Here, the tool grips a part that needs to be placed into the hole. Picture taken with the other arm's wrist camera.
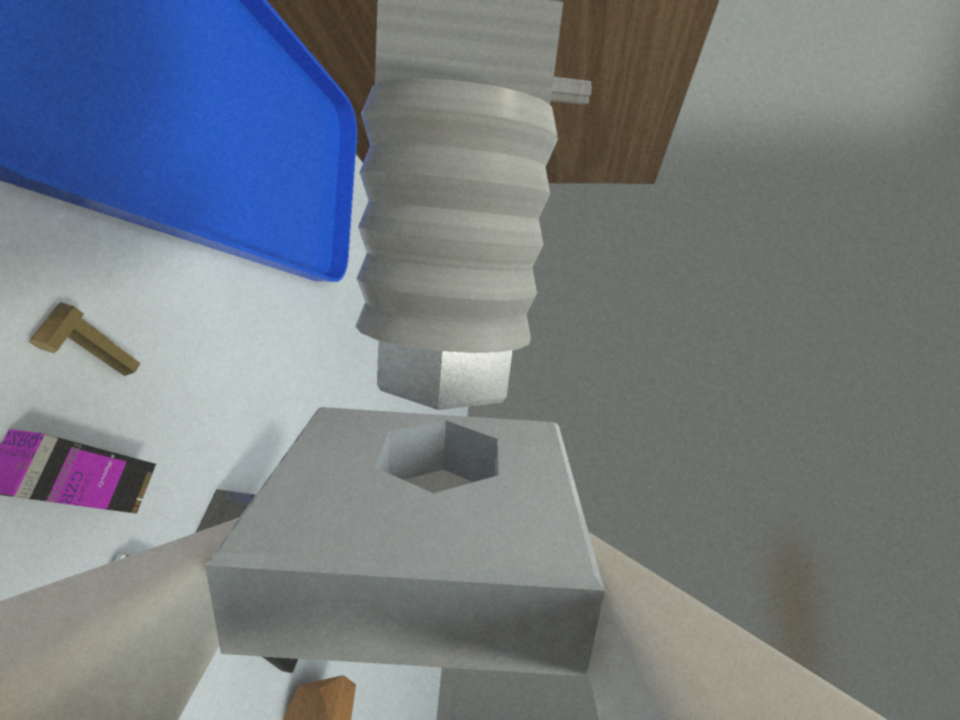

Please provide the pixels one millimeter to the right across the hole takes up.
4.8
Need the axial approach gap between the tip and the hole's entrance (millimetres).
17.1
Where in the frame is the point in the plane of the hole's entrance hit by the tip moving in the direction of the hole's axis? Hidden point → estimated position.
(440, 463)
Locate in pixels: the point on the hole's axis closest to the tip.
(443, 376)
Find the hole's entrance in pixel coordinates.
(440, 452)
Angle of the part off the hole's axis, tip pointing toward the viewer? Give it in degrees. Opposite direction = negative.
+5
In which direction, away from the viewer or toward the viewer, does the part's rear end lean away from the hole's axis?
away
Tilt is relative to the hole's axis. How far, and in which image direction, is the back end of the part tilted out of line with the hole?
2° to the right
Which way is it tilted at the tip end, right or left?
left
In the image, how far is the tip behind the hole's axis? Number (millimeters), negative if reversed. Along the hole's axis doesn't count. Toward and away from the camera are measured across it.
-4.0
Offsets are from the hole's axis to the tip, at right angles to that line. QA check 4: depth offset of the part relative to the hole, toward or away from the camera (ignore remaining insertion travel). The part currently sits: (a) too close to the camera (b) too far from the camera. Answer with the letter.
a
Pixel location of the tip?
(444, 384)
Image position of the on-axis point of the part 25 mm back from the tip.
(455, 248)
